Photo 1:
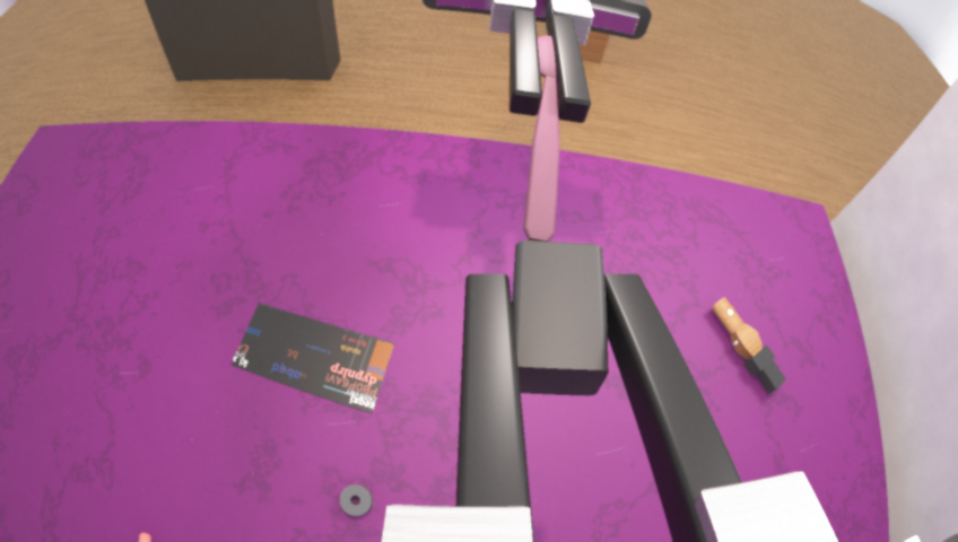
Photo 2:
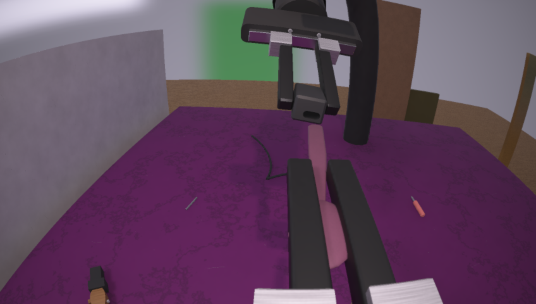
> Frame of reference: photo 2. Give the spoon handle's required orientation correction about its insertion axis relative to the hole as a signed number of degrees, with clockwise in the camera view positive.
9°
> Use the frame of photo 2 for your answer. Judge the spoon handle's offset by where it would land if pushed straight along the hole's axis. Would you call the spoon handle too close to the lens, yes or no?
No
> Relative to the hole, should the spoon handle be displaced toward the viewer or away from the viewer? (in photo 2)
Toward the viewer
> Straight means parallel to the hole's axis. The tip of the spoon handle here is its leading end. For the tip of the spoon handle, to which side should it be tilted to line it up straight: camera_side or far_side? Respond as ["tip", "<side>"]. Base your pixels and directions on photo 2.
["tip", "camera_side"]
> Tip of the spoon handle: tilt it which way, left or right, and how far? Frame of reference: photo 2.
2° to the left
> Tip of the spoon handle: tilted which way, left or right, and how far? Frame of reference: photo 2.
2° to the right
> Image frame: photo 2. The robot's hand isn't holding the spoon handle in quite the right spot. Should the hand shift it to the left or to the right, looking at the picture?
It should shift it to the left.
